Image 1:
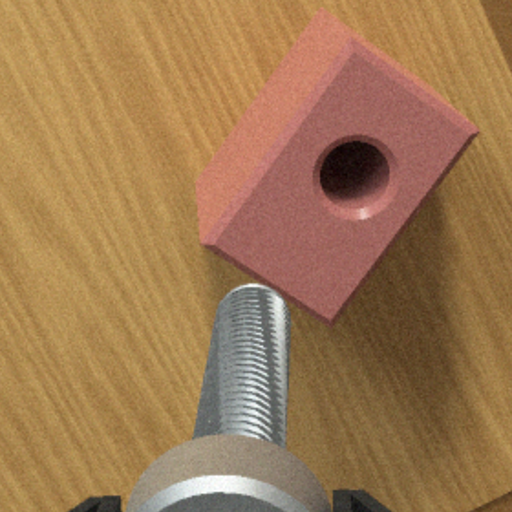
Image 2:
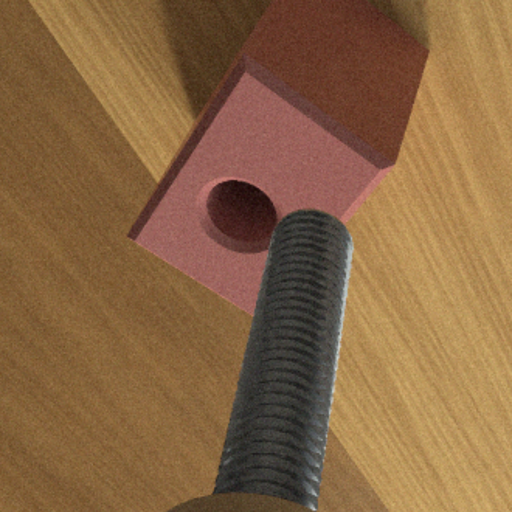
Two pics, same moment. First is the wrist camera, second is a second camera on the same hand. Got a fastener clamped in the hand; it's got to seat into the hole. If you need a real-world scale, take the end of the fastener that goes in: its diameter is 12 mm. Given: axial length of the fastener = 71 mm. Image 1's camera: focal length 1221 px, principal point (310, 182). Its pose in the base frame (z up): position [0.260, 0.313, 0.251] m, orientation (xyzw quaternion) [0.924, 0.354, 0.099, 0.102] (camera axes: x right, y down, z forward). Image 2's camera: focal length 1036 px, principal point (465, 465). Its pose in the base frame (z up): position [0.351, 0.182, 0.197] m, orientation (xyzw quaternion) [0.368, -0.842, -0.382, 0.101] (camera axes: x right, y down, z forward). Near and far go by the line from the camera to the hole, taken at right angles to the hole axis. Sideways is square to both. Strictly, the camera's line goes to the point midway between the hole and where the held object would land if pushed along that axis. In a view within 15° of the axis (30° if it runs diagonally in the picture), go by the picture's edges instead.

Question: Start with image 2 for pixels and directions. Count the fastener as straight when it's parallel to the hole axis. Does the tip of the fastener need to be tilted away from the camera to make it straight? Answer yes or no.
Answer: no
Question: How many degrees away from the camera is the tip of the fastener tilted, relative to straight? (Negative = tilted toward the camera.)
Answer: 3°
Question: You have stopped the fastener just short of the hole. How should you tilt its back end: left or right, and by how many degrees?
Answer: Left, 5°
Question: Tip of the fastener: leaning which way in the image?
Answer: Left
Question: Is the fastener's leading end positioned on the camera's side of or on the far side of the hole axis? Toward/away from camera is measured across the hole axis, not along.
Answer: camera's side
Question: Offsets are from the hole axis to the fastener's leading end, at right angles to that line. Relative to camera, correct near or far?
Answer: Far
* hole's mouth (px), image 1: (356, 177)
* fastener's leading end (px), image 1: (253, 317)
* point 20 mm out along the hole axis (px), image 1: (374, 209)
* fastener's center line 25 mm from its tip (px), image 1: (245, 386)
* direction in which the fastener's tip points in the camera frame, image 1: [0.00, -0.27, 0.96]
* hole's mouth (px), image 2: (239, 216)
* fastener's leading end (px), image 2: (313, 241)
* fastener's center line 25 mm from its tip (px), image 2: (293, 350)
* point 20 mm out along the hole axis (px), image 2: (207, 284)
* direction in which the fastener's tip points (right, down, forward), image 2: [0.00, -0.71, 0.70]
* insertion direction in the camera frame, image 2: [0.11, -0.72, 0.69]
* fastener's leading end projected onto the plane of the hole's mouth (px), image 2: (347, 148)
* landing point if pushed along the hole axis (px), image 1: (243, 262)
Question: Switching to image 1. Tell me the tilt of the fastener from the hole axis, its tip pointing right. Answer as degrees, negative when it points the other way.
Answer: 6
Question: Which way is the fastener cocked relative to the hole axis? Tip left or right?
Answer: right
